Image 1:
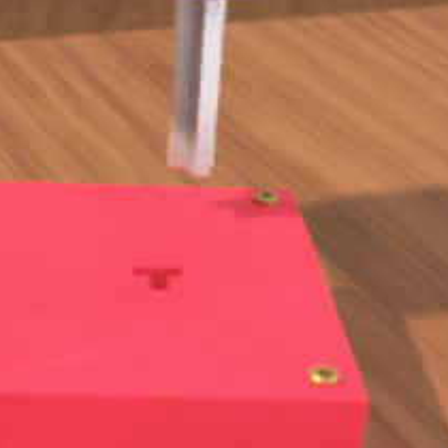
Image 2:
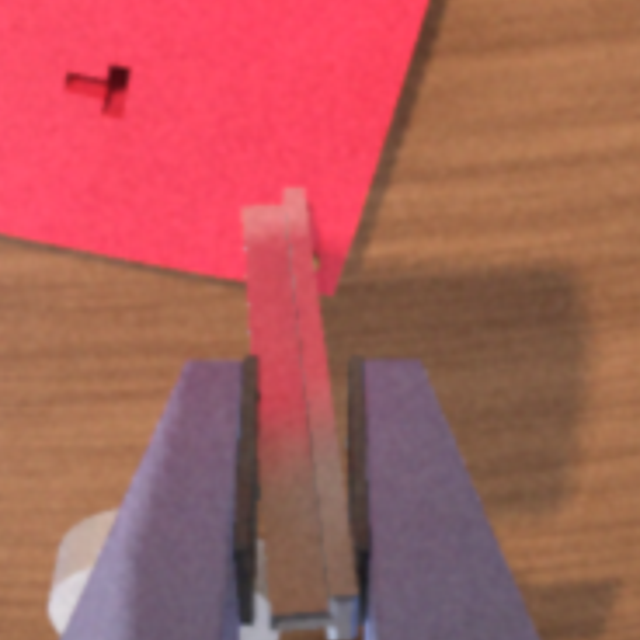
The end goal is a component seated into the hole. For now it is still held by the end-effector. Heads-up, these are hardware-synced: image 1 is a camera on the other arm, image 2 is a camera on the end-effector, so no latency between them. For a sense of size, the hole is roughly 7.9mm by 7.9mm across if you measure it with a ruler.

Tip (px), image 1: (194, 171)
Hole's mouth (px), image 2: (95, 87)

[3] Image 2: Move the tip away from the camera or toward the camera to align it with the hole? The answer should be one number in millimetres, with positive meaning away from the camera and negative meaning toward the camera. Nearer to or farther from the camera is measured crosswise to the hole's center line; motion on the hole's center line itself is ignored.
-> -8.2

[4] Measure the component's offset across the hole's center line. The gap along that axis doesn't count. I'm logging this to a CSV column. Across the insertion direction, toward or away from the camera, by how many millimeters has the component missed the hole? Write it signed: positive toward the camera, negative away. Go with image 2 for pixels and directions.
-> -8.2
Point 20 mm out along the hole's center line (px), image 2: (67, 187)

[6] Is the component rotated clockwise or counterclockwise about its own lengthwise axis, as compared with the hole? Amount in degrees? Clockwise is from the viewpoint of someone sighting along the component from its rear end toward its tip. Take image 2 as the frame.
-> 13 degrees counterclockwise

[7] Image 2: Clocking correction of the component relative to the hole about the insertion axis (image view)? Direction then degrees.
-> CW 13 deg
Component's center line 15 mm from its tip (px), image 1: (200, 83)
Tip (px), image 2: (272, 210)
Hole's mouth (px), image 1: (159, 278)
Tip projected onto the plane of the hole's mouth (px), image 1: (190, 216)
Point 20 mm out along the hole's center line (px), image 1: (169, 160)
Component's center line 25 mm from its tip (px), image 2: (287, 358)

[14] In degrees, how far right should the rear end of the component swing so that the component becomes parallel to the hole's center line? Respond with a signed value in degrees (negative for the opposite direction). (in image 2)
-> -5

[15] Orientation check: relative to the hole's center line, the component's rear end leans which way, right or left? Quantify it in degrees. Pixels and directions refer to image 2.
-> 5 degrees right
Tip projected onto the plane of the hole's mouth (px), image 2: (274, 170)

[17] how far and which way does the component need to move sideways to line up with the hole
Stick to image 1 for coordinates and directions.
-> 4.1 mm left

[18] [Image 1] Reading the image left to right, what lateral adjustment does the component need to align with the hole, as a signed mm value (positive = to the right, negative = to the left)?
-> -4.1 mm
